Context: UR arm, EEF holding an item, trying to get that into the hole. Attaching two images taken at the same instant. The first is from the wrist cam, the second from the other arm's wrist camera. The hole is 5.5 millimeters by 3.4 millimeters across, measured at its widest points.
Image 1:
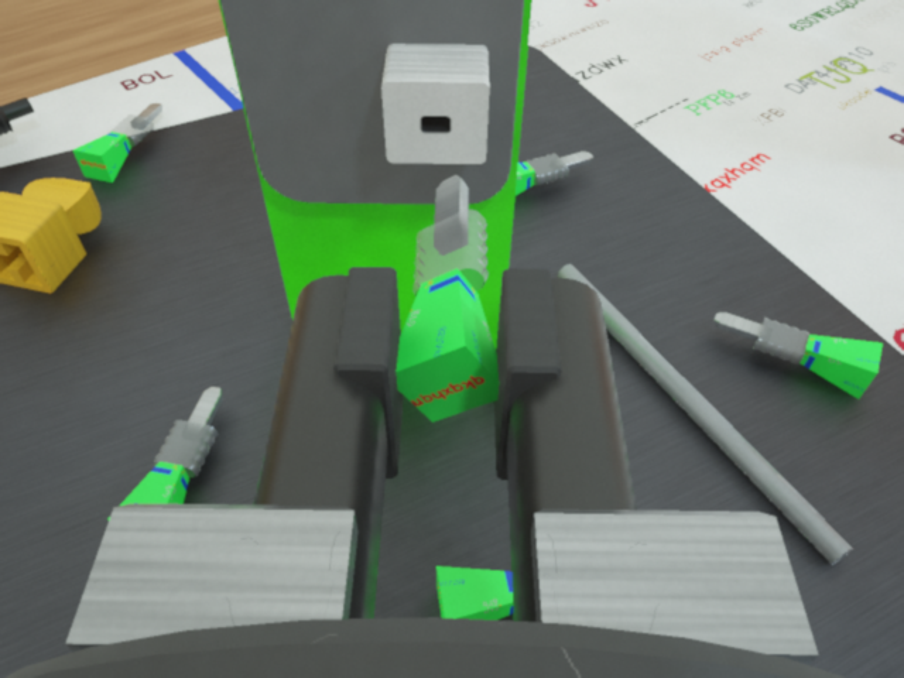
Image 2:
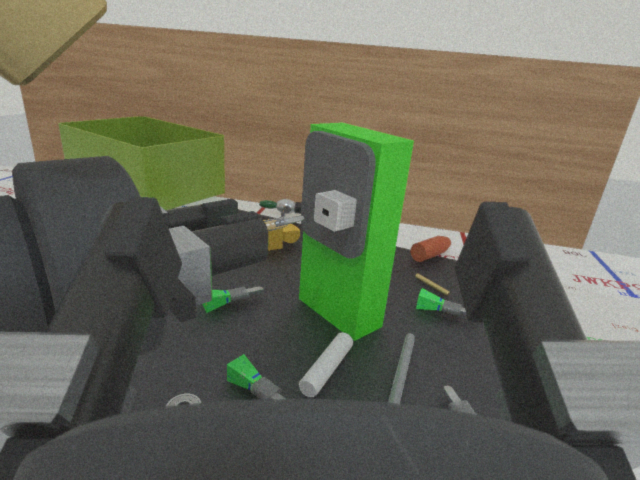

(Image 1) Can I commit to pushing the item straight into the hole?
No. Twist the item 31.3 degrees clockwise, as seen from its back end. Shift the item 3.2 mm to the left and 1.5 mm away from the viewer. Then push it straight in.
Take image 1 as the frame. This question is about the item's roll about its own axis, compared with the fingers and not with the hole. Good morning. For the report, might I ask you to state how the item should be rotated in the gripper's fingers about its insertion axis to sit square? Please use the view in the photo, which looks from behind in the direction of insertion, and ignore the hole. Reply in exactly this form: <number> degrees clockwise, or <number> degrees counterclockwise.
31.3 degrees clockwise
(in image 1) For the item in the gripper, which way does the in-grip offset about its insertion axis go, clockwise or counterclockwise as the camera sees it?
counterclockwise
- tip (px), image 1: (452, 181)
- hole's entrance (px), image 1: (435, 124)
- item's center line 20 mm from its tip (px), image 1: (450, 262)
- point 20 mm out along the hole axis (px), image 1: (432, 190)
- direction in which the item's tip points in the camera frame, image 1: [0.01, -0.75, 0.66]
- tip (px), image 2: (302, 218)
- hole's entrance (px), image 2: (325, 212)
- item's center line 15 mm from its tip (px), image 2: (279, 223)
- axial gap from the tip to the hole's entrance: 19.4 mm
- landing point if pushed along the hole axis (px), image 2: (329, 211)
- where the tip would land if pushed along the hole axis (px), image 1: (453, 118)
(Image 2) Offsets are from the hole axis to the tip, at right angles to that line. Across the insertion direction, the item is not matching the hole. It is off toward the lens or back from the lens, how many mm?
Toward the lens, 3.5 mm.
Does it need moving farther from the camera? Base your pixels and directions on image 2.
Yes.
